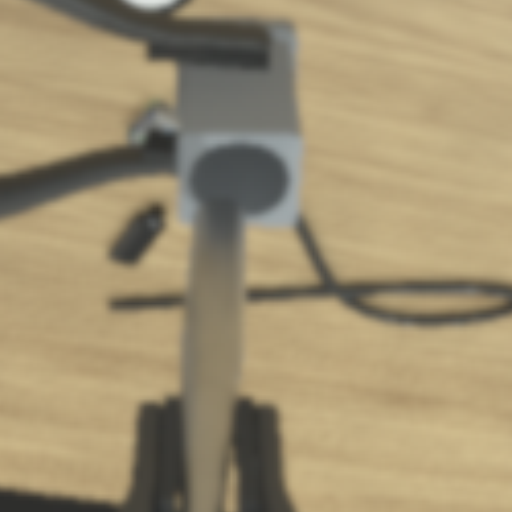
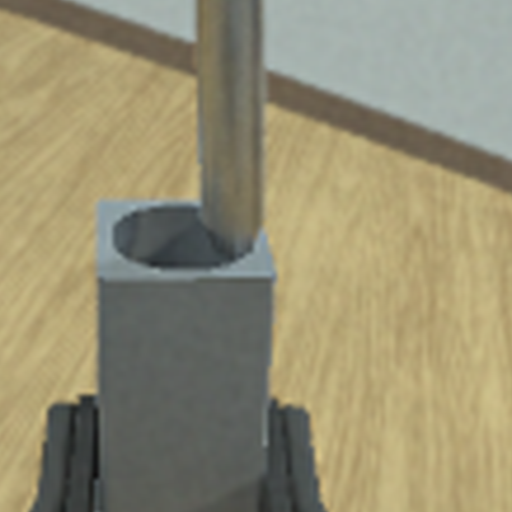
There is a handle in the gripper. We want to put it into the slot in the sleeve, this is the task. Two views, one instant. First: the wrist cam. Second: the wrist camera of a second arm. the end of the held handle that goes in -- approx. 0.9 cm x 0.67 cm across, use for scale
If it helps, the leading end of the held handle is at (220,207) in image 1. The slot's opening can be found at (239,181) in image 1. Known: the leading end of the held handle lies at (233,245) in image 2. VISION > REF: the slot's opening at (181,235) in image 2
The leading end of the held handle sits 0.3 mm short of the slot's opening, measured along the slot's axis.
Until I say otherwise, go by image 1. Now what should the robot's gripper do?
Swing the handle's rear end 3° away from the viewer, pivoting on its leading end. Roll it 2° anticlockwise, as seen from its rear end. Move the handle 3 mm to the right and 5 mm toward the viewer. Then slide it straight in.
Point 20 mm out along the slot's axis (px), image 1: (241,251)
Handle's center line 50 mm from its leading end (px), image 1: (208,401)
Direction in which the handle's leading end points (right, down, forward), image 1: [0.00, -0.59, 0.80]
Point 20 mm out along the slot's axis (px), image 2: (185,52)
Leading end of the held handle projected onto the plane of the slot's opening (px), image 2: (232,248)
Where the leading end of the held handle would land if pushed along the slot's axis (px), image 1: (220,206)
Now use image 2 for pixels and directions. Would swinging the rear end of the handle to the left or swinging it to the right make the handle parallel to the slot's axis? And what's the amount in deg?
Right, 3°
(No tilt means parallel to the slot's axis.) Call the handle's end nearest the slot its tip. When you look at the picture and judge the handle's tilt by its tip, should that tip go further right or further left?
The tip should go further left.
